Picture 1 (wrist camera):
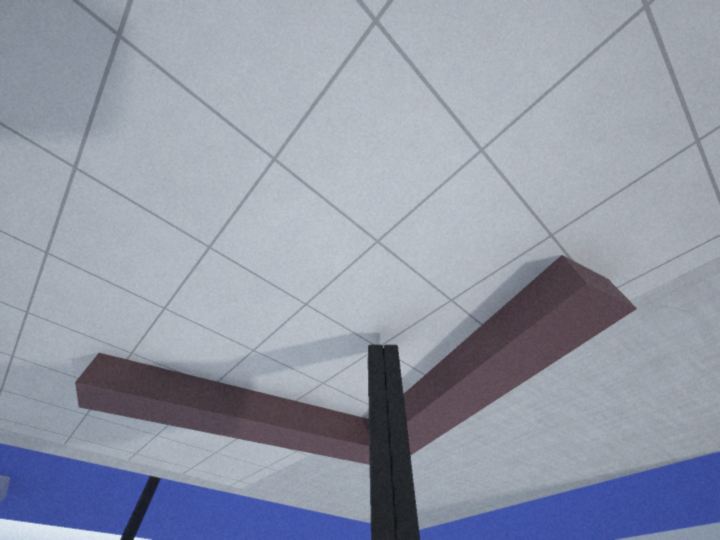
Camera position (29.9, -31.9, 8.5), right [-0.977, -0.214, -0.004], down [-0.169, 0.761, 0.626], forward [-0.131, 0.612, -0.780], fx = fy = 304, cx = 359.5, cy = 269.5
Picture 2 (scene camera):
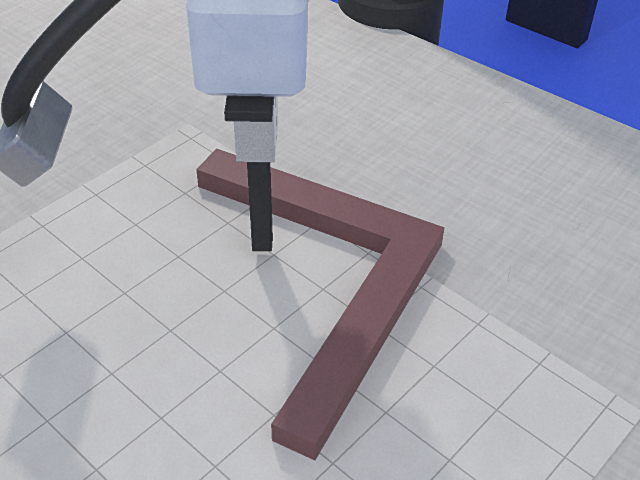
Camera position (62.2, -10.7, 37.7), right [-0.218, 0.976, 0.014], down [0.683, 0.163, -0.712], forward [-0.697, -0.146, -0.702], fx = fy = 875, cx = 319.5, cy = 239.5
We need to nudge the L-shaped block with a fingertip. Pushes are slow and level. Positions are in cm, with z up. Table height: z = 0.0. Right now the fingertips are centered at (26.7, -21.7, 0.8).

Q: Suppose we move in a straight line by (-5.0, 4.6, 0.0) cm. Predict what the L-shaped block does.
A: It slides, and turns clockwise by about 15° (seen from above).
